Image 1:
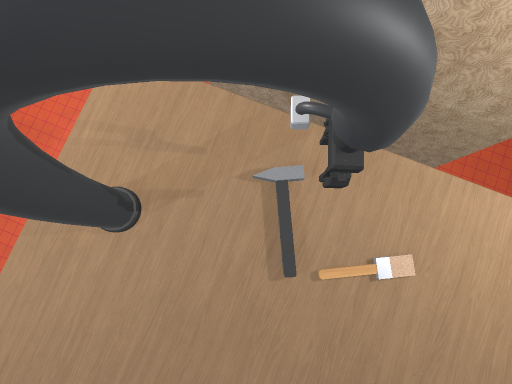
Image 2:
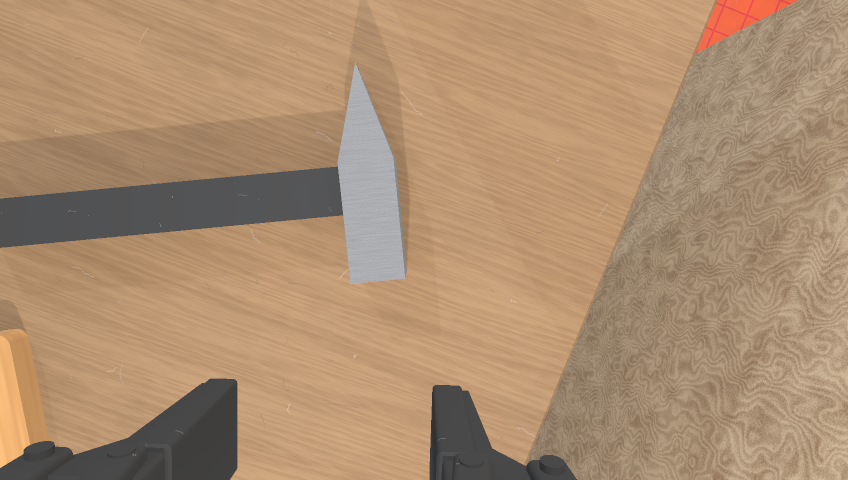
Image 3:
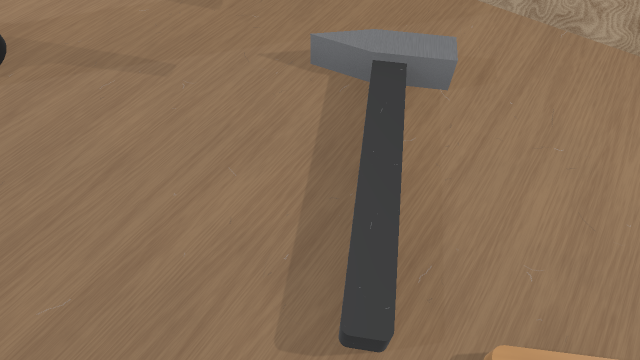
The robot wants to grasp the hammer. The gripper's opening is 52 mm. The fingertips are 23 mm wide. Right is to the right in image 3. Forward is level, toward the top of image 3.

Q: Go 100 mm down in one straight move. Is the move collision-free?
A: Yes.
